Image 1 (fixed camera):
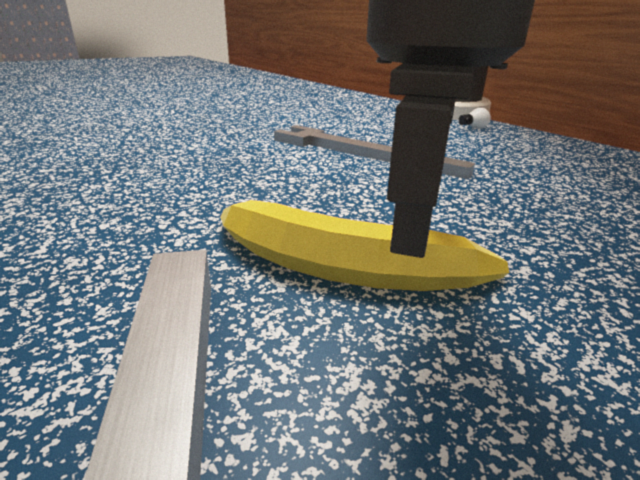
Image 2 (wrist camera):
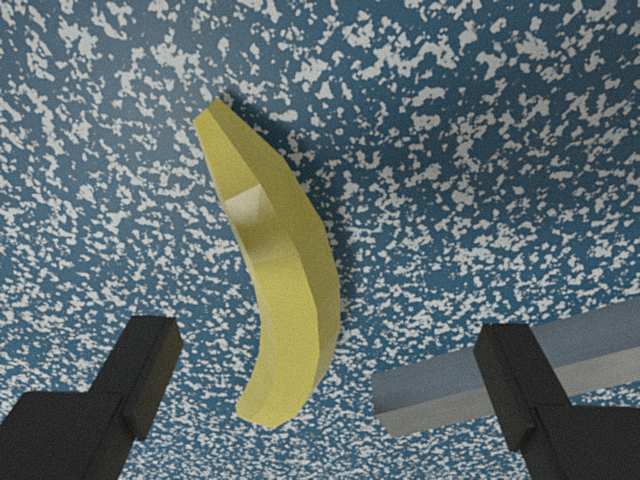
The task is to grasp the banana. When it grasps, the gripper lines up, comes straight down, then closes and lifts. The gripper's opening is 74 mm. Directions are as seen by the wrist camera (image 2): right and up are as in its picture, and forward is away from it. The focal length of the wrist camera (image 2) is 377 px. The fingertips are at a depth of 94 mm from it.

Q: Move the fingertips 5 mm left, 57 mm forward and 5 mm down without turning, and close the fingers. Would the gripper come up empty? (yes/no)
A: no
